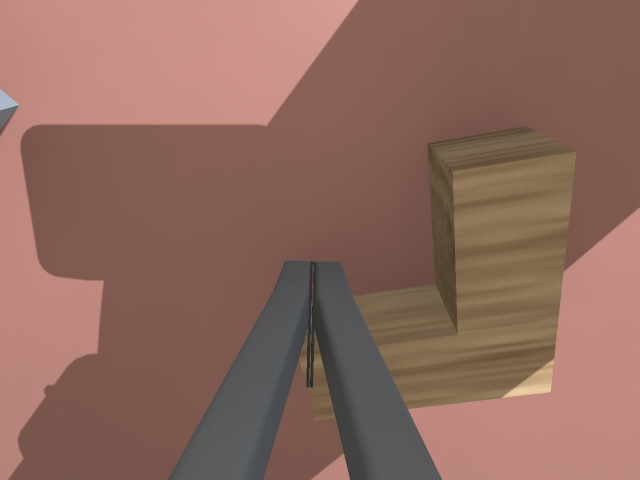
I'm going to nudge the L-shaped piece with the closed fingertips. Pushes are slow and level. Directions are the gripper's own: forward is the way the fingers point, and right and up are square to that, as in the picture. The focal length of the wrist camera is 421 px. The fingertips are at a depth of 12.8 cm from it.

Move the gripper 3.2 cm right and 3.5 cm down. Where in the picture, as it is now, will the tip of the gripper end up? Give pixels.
(404, 369)

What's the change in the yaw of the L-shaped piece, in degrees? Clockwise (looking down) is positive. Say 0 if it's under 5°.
-39

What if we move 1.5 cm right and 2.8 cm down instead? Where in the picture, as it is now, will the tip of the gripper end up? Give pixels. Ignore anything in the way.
(355, 351)

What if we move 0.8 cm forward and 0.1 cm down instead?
(313, 267)

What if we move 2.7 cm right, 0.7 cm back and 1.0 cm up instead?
(409, 266)

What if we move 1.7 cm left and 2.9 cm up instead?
(250, 189)
